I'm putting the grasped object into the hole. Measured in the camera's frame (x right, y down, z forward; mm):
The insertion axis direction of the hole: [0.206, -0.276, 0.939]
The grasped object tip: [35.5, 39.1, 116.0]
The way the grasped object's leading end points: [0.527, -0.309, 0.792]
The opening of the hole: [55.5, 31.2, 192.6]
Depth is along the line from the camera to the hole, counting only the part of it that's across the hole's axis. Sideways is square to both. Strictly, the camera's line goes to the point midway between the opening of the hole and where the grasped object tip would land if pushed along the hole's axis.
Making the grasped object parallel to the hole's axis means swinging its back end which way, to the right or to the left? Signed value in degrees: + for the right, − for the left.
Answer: 20.4
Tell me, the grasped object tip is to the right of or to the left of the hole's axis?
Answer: left
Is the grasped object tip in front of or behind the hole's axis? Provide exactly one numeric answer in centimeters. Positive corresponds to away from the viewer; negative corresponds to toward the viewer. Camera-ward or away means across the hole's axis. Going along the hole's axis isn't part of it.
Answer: -1.4
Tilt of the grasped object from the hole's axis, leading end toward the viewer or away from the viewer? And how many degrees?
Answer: 0.1 degrees toward
